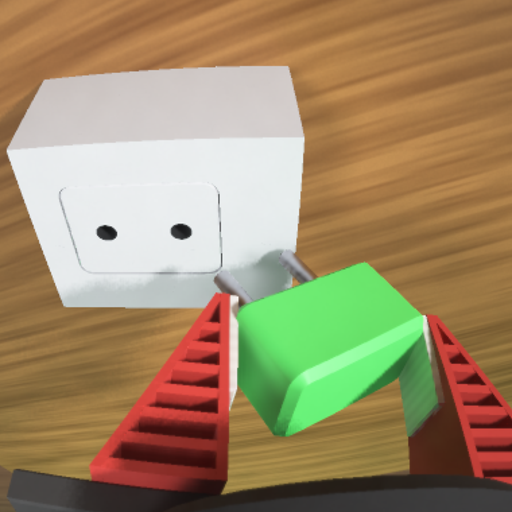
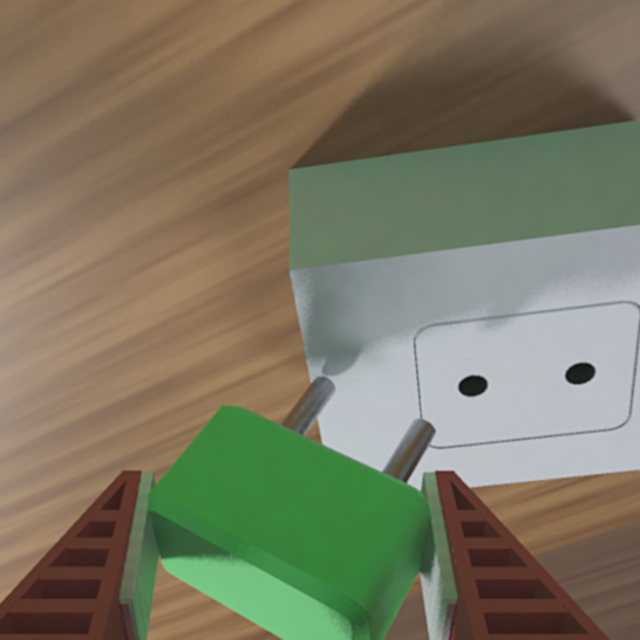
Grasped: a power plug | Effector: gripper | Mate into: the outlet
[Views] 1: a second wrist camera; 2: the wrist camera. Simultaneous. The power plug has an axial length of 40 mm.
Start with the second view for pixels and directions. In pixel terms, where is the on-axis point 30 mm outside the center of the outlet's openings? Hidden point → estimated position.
[571, 513]
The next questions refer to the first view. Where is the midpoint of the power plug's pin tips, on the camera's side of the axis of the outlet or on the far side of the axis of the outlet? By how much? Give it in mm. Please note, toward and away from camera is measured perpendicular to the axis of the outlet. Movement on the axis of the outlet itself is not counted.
2 mm to the far side
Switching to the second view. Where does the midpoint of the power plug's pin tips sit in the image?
[374, 404]
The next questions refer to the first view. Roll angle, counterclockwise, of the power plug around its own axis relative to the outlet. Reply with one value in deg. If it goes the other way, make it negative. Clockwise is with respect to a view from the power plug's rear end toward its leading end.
-9
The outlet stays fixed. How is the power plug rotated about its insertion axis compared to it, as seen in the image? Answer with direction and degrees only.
clockwise 9 degrees
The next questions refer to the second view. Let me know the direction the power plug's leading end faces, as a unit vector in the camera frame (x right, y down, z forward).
[0.52, -0.60, 0.61]
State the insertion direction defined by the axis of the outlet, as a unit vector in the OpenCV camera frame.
[0.00, -0.59, 0.81]
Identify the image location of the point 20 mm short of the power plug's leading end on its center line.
[317, 489]
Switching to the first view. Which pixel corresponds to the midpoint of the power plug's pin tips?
[253, 265]
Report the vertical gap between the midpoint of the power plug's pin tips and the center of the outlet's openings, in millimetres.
7
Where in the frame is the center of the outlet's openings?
[143, 232]
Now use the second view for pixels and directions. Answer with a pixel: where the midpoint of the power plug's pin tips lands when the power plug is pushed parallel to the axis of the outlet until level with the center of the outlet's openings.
[371, 377]
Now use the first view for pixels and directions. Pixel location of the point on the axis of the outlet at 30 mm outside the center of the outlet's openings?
[127, 329]
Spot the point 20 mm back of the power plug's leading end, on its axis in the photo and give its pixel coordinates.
[302, 319]
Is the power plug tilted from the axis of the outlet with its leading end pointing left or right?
Left
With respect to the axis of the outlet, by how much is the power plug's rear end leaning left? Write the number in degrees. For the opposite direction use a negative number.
-32
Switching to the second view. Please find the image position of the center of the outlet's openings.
[526, 379]
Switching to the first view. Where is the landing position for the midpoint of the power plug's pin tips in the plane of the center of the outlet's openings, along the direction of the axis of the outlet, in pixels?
[253, 245]
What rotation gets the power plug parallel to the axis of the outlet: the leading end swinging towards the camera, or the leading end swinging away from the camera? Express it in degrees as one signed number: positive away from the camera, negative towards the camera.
-6
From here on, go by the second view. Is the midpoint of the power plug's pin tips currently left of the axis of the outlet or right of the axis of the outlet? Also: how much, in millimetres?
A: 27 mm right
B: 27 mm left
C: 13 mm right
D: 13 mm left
B
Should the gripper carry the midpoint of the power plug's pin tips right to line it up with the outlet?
Yes
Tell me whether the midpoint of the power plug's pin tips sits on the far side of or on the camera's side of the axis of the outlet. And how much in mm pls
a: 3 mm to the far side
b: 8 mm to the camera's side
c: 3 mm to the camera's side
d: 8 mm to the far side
b
